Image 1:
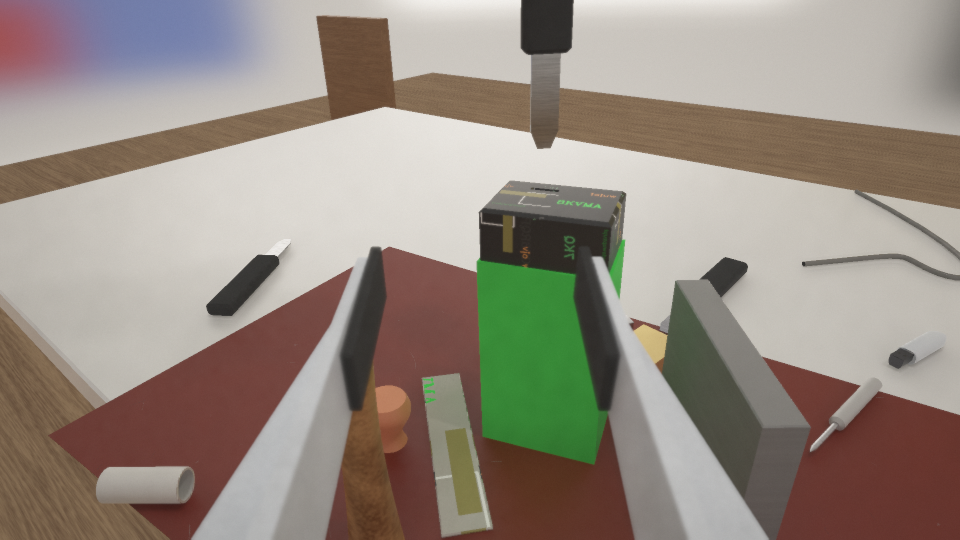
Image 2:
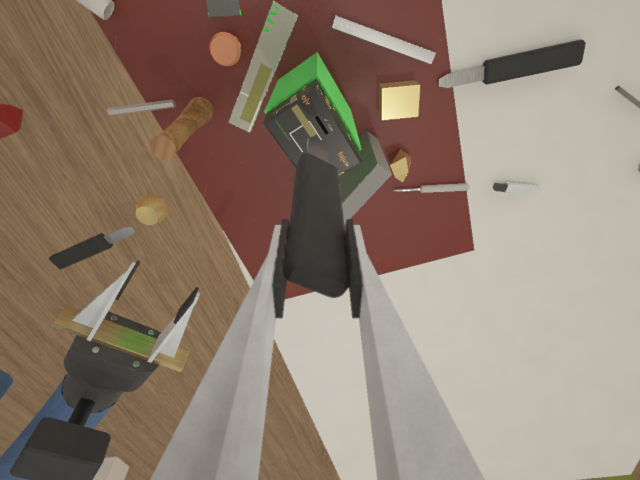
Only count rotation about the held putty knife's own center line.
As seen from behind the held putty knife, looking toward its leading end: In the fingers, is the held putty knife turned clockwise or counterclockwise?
clockwise

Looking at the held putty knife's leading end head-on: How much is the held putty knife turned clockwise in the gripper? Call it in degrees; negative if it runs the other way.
-29
